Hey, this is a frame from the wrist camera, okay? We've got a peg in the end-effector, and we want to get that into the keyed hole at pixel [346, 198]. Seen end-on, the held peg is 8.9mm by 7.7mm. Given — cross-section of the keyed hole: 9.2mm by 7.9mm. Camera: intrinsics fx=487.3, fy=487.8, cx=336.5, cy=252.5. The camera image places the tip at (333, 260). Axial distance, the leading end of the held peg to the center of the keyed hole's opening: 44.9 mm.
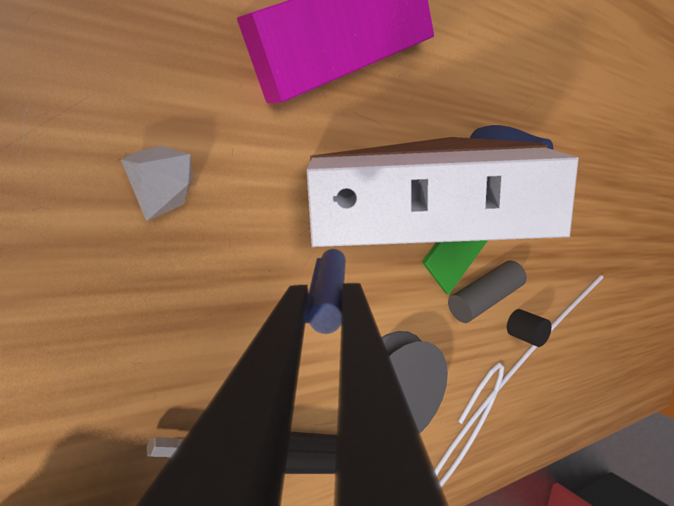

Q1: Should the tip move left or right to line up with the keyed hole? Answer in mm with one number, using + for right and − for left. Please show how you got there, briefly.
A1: Tip at (333, 260), keyed hole at (346, 198)
Gap along the axis ≈ 44.9 mm
Pushed straight in, it lands at (336, 222)
Its miss has a component of 10.3 px left
Scale that way ≈ 2.55 px/mm
Offset = 10.3 / 2.55 = 4.0 mm
So: +4.0
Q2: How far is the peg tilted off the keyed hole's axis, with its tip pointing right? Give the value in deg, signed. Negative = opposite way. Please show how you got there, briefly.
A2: Tip at (333, 260)
30 mm back along its center line: (328, 299)
If it were straight, that would be at (330, 300)
The difference has a component of 2.3 px left
At about 3.99 px/mm, that's 2.3 / 3.99 = 0.6 mm
Its back end leans asin(0.6 / 30) = 1° that way, so its tip points right
So: +1
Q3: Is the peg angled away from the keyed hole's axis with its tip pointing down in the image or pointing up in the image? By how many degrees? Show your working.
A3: Tip at (333, 260)
30 mm back along its center line: (328, 299)
If it were straight, that would be at (330, 300)
The difference has a component of 1.5 px up in the image
At about 3.66 px/mm, that's 1.5 / 3.66 = 0.4 mm
Its back end leans asin(0.4 / 30) = 1° that way, so its tip points down in the image
So: down, 1 deg
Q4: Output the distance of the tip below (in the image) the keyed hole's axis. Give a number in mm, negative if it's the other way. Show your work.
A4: Tip at (333, 260), keyed hole at (346, 198)
Gap along the axis ≈ 44.9 mm
Pushed straight in, it lands at (336, 222)
Its miss has a component of 24.1 px down in the image
Scale that way ≈ 2.48 px/mm
Offset = 24.1 / 2.48 = 9.7 mm
So: +9.7
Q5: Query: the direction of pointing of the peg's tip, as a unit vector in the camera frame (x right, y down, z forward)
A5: [0.04, -0.31, 0.95]
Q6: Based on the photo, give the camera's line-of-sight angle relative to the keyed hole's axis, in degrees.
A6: 12 deg
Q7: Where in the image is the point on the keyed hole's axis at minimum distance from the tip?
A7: (346, 230)
